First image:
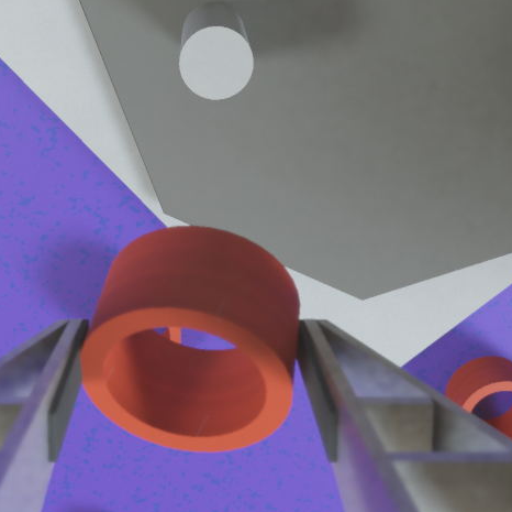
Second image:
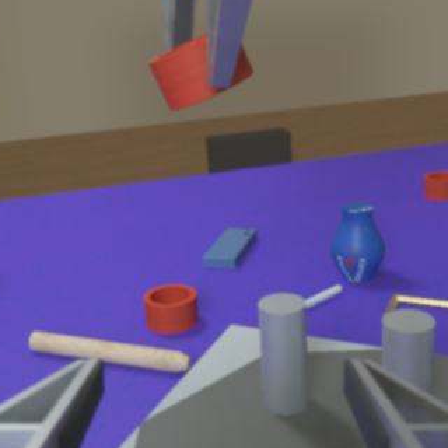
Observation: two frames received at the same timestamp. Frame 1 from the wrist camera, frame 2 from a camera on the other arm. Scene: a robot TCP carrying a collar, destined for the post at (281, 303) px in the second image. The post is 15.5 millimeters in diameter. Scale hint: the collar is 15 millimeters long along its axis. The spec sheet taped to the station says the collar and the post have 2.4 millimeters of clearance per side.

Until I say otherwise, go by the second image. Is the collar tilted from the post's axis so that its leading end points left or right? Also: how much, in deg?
20.6° right

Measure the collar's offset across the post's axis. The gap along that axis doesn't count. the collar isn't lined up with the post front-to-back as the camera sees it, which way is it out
forward, toward the camera

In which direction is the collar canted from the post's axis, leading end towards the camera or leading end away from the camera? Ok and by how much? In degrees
0.9° towards

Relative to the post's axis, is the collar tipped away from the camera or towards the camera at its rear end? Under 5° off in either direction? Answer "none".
none
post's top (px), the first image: [216, 63]
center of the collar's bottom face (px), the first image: [202, 298]
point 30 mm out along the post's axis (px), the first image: [219, 97]
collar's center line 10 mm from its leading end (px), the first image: [190, 355]
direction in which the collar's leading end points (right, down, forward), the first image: [0.16, -0.58, 0.79]
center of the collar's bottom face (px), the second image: [211, 91]
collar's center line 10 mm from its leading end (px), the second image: [197, 58]
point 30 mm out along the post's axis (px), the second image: [278, 216]
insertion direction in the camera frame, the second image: [0.06, 0.94, 0.33]
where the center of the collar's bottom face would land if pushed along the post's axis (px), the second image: [227, 312]
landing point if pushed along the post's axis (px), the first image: [200, 146]
